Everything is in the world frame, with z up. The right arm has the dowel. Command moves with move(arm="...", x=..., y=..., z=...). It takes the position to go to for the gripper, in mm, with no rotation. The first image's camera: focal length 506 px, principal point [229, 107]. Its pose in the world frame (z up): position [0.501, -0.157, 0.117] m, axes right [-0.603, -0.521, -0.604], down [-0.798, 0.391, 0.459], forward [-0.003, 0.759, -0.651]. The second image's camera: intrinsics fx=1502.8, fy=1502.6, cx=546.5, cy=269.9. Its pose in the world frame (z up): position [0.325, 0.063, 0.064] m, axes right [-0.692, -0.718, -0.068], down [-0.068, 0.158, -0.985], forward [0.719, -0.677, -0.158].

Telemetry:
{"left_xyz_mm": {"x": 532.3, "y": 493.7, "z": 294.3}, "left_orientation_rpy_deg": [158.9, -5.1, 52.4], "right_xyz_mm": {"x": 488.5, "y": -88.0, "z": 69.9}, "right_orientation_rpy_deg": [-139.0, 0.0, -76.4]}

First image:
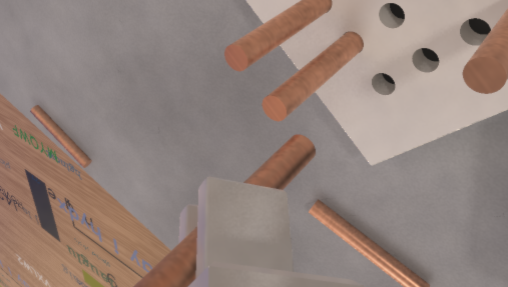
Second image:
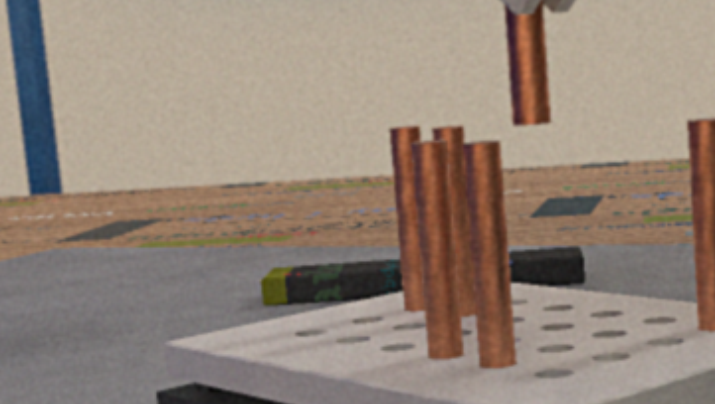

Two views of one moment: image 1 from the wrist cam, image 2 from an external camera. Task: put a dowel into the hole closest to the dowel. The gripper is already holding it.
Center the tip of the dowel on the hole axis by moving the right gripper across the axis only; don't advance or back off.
move(arm="right", x=485.0, y=-85.7, z=69.9)
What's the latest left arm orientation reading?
[158.9, -5.1, 52.4]
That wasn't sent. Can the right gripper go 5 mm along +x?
move(arm="right", x=493.5, y=-88.0, z=69.9)
